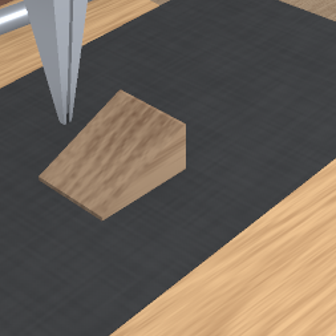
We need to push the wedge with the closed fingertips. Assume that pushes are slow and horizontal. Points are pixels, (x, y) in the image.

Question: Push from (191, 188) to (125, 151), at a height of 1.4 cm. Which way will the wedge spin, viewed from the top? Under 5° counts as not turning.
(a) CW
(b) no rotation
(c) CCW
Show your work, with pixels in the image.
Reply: In the image, it goes mostly left.
The center of mass is at (124, 152).
The push's line passes through the center of mass.
Pushing left, through the center of mass, slides it with almost no turn.
Answer: b
